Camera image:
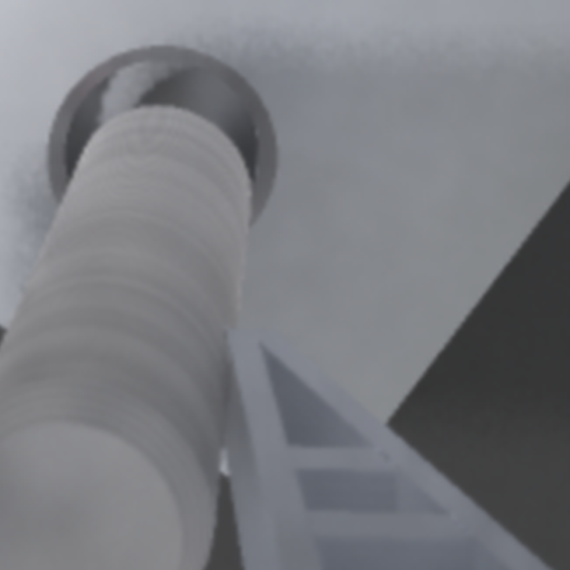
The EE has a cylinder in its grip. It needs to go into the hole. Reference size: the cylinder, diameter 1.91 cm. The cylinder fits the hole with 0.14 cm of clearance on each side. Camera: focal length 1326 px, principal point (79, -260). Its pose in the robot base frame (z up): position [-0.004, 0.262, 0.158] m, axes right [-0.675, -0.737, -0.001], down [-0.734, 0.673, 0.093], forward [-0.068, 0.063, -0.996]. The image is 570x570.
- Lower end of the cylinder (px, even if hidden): (165, 182)
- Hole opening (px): (162, 158)
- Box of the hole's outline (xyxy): [64, 63, 259, 251]
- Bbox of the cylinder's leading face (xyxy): [97, 116, 233, 248]
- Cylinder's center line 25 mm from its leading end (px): (134, 298)
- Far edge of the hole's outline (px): (176, 250)
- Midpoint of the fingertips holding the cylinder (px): (99, 379)
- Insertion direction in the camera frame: [0.00, -0.09, 1.00]
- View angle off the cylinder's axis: 25.0°
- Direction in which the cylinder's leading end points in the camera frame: [0.18, -0.10, 0.98]
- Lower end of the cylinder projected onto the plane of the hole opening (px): (163, 172)
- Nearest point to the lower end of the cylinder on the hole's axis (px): (163, 167)
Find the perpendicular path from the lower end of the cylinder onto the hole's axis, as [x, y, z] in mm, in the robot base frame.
[1.4, -1.1, 0.0]
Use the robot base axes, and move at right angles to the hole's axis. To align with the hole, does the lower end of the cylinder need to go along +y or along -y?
-y
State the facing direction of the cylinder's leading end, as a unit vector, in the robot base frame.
[-0.11, -0.14, -0.98]
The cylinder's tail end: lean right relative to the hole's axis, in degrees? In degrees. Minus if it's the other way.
-10.1
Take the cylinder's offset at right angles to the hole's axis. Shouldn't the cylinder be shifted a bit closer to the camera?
Yes
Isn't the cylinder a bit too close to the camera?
No
